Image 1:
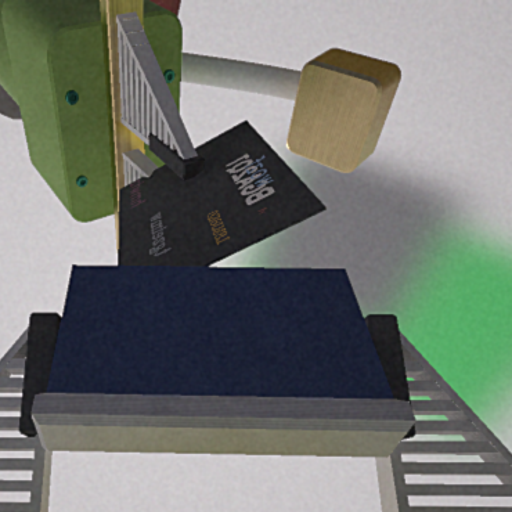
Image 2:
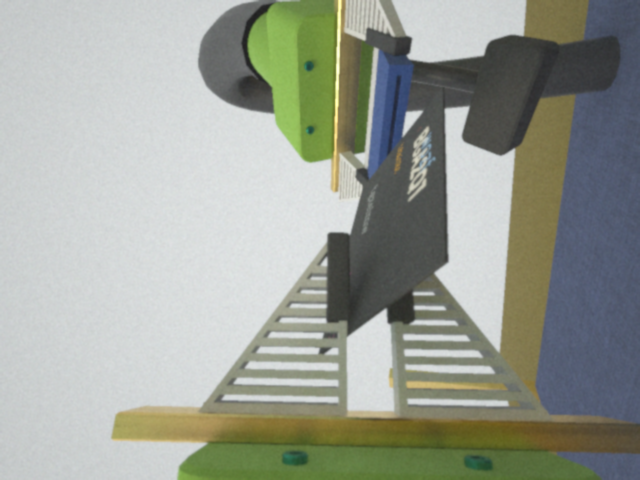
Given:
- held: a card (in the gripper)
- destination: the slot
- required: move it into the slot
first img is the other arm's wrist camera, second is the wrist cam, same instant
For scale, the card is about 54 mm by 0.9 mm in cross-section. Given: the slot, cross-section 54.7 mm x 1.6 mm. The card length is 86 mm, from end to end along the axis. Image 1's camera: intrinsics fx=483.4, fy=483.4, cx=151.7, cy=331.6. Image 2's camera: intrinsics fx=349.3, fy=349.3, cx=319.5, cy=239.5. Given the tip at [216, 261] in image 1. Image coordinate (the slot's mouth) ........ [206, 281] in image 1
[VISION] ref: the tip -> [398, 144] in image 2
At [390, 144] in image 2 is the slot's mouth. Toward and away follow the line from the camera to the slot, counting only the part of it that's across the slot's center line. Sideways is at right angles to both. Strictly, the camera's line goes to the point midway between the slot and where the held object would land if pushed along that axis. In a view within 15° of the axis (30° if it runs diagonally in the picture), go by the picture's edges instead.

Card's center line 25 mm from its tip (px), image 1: [202, 219]
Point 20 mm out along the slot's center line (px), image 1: [202, 229]
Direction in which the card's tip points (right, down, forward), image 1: [0.05, 0.58, -0.81]
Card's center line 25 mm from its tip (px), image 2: [392, 178]
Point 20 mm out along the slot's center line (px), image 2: [397, 167]
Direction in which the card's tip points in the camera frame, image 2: [0.24, -0.68, 0.69]
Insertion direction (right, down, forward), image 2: [0.02, -0.65, 0.76]
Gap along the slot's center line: 4.7 mm
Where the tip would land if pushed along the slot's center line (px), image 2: [396, 139]
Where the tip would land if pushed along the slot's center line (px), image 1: [217, 274]
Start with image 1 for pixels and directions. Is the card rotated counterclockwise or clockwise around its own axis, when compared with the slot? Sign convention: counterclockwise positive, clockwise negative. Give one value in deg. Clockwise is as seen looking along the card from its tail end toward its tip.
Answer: -28
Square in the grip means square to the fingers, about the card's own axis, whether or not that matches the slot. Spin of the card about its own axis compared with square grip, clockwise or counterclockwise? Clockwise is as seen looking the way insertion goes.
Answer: Clockwise
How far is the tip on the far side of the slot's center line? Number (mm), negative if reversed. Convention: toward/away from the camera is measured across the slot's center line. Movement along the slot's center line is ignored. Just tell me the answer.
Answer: -1.7
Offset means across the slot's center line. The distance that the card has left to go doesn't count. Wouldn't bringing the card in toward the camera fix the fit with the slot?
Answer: No
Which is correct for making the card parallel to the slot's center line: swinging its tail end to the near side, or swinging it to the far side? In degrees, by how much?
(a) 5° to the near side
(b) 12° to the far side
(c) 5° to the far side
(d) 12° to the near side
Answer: d
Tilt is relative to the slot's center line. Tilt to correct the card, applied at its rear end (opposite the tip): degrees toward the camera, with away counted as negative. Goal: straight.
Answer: 12°
